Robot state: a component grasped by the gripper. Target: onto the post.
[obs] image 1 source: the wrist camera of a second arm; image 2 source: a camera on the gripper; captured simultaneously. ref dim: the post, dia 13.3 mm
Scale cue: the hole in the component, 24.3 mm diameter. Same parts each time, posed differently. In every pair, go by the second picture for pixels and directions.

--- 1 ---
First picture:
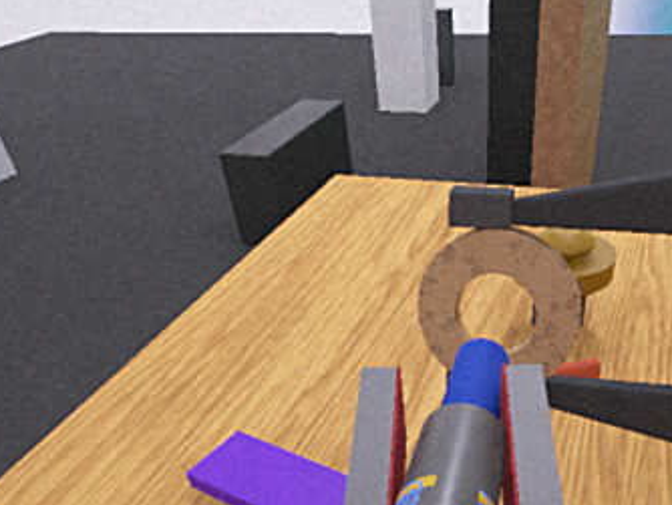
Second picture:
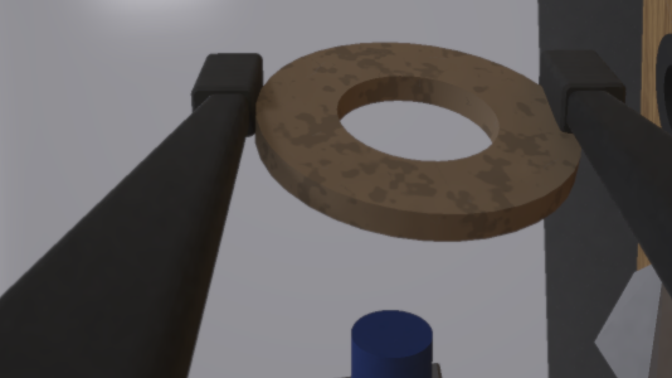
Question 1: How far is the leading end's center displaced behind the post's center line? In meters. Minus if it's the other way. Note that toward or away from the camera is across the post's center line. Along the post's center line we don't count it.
0.0003
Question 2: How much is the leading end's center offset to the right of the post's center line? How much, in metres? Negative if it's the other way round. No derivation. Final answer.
0.0031
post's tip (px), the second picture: (391, 332)

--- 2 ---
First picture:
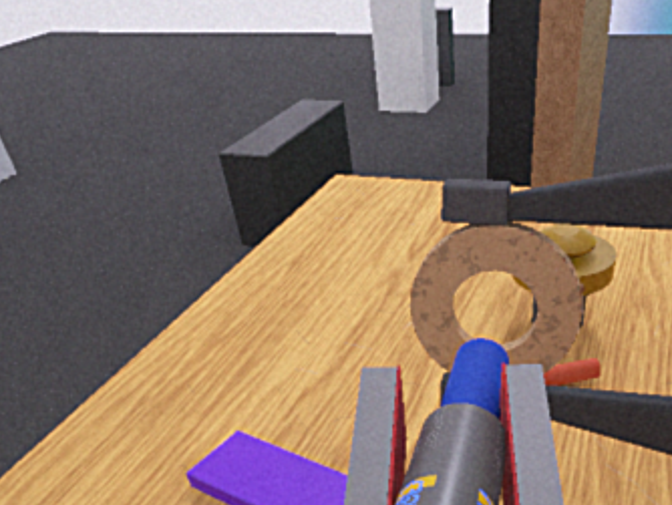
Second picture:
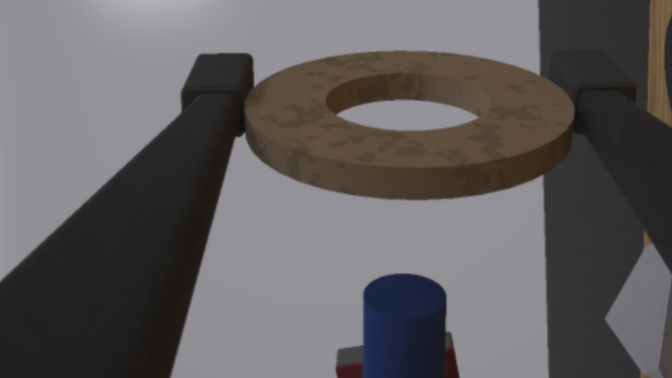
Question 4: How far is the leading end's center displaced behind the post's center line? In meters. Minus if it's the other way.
0.0000
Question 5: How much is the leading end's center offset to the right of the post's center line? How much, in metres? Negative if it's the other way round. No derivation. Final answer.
0.0000
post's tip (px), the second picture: (404, 295)

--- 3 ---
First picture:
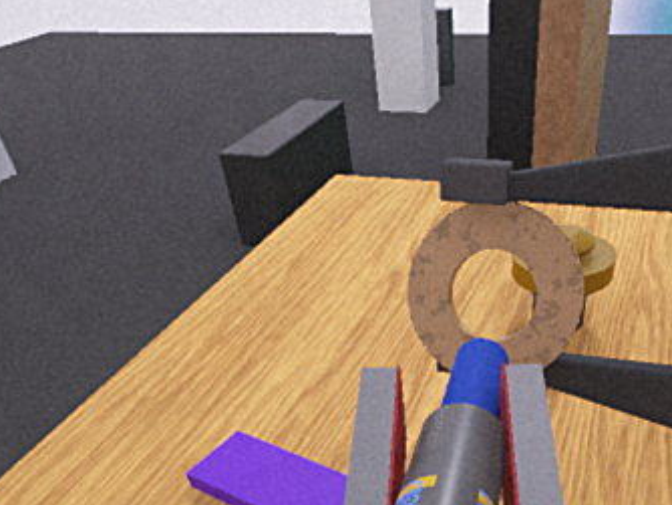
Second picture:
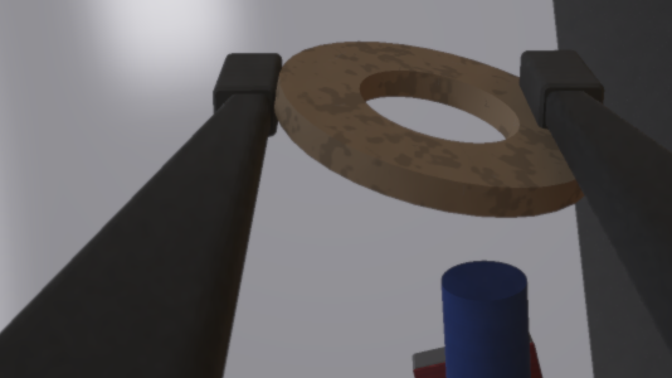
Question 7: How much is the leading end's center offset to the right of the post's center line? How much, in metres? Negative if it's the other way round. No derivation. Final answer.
-0.0067
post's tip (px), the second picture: (483, 279)

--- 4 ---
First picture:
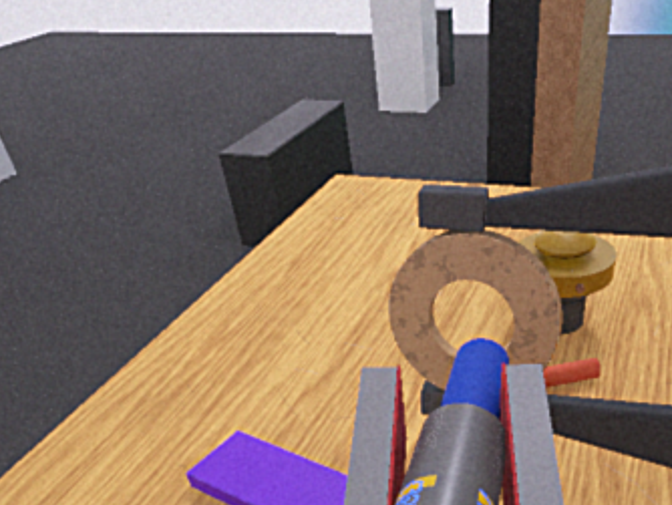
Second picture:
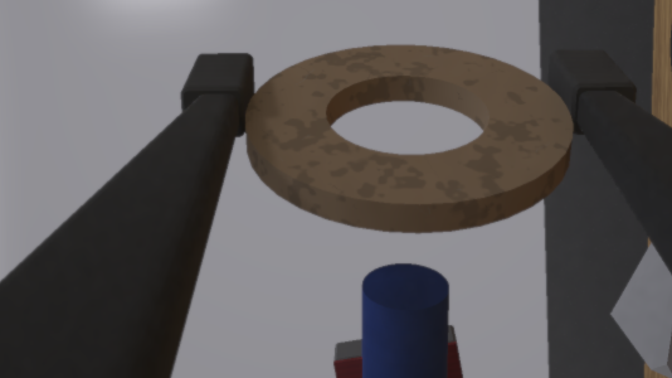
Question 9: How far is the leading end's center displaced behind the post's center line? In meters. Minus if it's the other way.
0.0057
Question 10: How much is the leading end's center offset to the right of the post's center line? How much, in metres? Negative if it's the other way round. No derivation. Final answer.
-0.0001
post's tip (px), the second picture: (405, 285)

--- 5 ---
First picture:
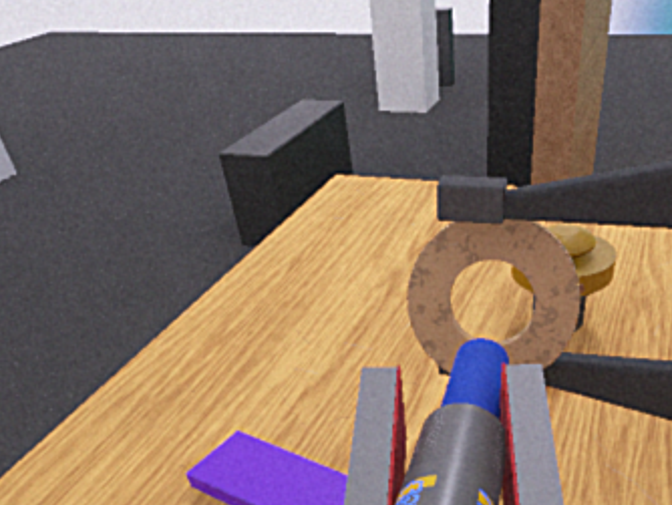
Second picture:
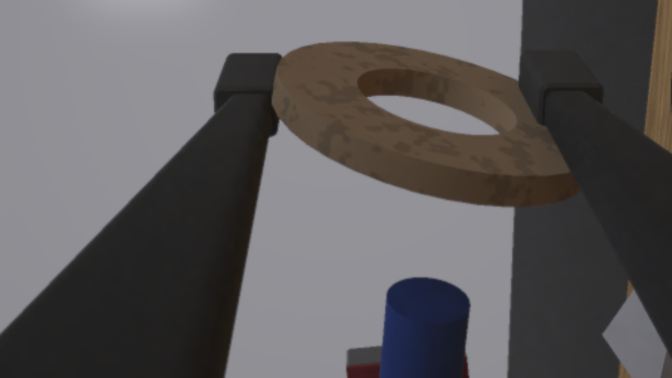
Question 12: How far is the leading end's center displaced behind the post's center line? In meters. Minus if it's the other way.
0.0006
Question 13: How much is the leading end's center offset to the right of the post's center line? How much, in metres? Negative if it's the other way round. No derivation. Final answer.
-0.0024
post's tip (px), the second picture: (428, 299)

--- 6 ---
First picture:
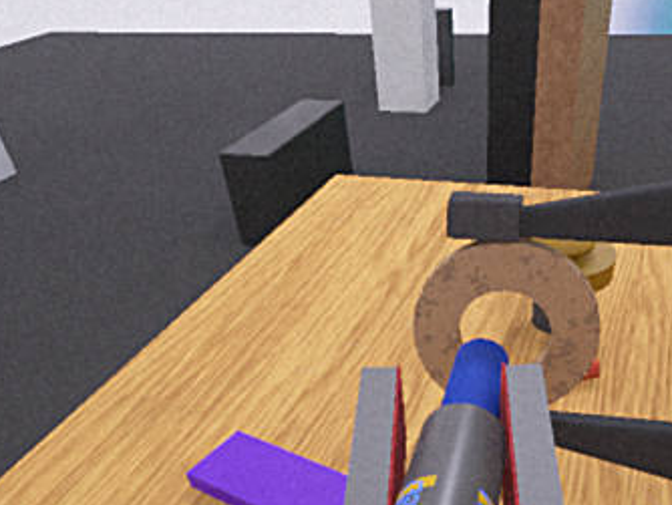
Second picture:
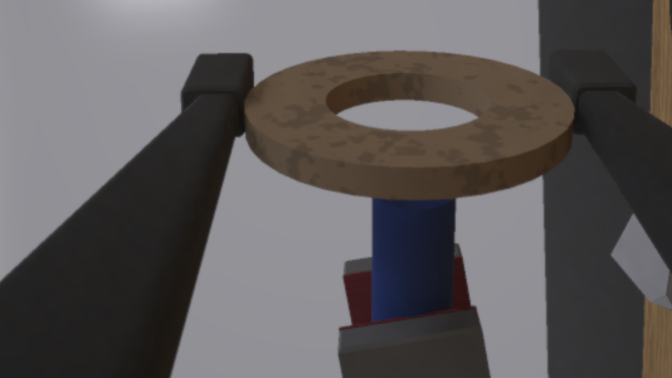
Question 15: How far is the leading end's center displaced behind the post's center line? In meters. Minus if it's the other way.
-0.0043
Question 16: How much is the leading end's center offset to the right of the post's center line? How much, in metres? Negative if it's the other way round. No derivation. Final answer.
-0.0013
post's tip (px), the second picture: (414, 189)
